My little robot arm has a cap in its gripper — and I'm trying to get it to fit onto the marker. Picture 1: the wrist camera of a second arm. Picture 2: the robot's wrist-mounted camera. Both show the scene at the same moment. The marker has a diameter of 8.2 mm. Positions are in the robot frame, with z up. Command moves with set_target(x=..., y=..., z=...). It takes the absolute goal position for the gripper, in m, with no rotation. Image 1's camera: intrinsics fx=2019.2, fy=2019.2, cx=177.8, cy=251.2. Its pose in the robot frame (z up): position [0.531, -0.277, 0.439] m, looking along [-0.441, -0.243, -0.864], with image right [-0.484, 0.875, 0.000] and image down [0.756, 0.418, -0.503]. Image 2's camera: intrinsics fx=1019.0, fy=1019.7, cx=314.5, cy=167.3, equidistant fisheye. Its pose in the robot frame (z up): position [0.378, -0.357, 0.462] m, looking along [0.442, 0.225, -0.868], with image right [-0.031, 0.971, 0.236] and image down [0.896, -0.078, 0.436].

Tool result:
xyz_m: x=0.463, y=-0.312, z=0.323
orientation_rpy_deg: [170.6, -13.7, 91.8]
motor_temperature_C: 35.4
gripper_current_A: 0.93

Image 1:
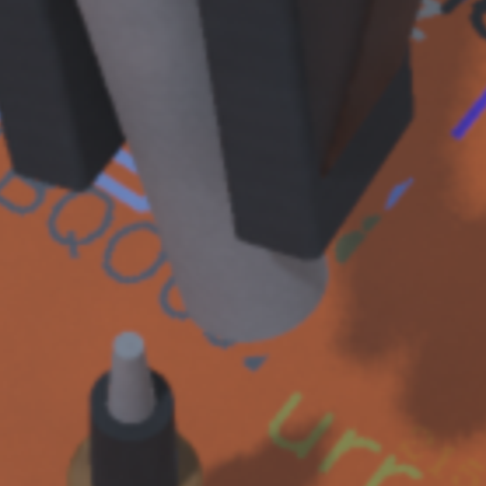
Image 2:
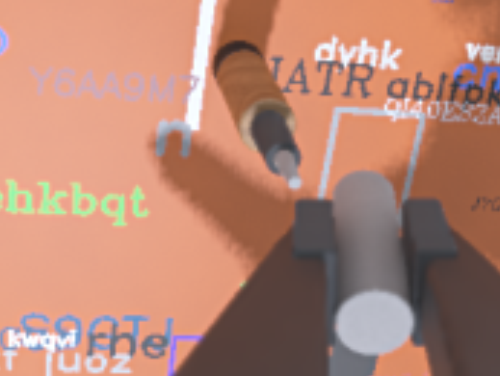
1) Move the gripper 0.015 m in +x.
set_target(x=0.478, y=-0.312, z=0.323)
